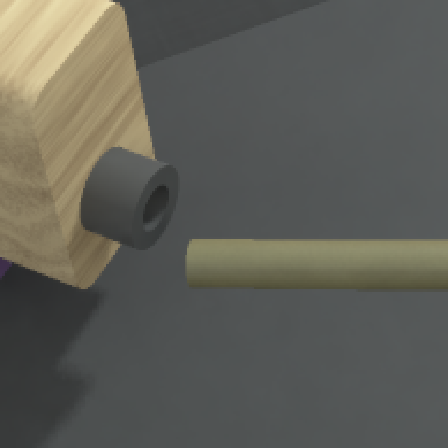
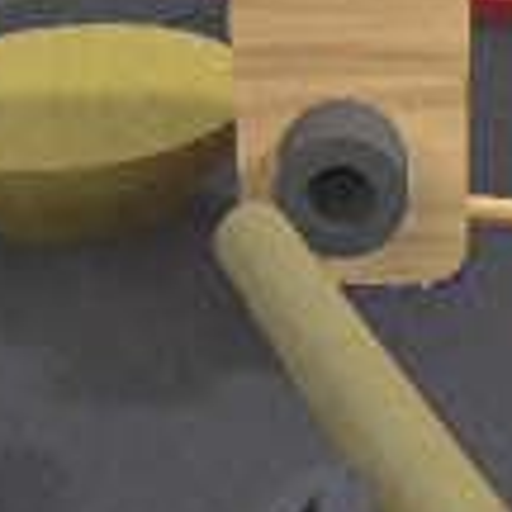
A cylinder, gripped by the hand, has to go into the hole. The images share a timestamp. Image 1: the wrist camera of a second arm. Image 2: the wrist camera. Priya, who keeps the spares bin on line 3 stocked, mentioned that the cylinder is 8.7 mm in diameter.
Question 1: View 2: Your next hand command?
Swing the cylinder's back end 19 deg to the left and 8 deg away from the viewer, pivoting on its tip. Shift the cylinder 0.99 cm to the right and 0.10 cm away from the viewer. Then push it straight in.
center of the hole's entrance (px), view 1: (155, 208)
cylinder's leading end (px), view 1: (192, 263)
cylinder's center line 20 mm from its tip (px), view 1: (300, 264)
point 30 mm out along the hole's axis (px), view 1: (297, 260)
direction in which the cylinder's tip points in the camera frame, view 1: [-0.98, 0.03, 0.19]
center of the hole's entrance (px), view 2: (340, 199)
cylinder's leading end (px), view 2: (251, 238)
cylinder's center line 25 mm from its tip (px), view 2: (315, 331)
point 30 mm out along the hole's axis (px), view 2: (332, 331)
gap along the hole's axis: 1.39 cm
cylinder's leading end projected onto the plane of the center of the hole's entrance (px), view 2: (261, 182)
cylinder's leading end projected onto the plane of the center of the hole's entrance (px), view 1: (126, 238)
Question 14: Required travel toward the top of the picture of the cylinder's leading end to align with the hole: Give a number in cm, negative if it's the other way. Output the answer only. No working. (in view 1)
0.70
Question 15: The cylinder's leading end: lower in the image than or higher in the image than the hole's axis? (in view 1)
lower
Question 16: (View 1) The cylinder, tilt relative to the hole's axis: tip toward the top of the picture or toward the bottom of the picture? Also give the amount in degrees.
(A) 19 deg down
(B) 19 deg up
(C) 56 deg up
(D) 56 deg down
A
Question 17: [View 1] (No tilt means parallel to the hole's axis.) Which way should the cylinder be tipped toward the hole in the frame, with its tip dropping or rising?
rising
